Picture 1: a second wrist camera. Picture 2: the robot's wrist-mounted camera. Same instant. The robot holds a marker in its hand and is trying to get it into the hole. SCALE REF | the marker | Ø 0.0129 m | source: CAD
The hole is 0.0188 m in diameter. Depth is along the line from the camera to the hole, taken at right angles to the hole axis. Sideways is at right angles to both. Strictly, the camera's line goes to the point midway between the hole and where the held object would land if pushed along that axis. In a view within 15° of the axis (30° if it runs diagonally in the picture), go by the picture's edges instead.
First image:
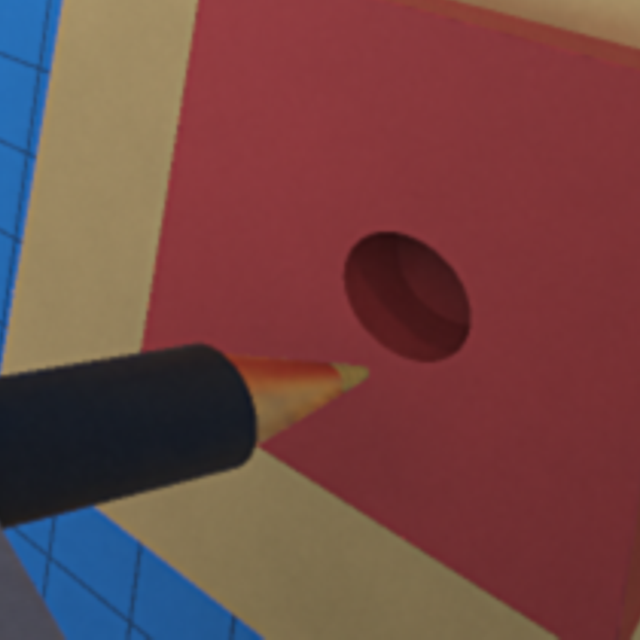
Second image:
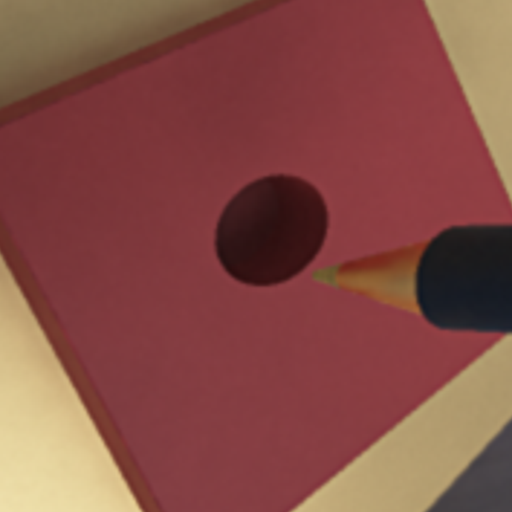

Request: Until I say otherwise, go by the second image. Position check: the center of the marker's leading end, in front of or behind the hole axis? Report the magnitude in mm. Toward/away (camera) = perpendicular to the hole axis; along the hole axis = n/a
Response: 4.0 mm in front

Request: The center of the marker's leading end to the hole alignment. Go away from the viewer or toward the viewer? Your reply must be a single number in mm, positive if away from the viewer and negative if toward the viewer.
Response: +4.0

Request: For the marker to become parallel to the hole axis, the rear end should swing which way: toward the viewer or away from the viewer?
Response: Toward

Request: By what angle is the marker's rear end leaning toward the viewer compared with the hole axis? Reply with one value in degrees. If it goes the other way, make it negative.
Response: -8

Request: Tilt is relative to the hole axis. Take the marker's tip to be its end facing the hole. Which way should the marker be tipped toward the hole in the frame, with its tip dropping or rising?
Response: rising
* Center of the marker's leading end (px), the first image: (364, 372)
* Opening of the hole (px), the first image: (404, 295)
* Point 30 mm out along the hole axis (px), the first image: (327, 341)
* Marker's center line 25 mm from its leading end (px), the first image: (243, 398)
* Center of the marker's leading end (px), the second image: (316, 275)
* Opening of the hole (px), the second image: (273, 229)
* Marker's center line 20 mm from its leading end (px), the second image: (403, 276)
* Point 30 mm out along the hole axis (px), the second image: (346, 249)
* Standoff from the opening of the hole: 32.8 mm
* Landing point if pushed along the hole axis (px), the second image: (238, 249)
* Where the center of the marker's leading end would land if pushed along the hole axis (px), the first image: (446, 316)

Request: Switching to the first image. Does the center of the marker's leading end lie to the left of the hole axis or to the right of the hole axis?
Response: Right

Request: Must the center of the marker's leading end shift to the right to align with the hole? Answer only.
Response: No
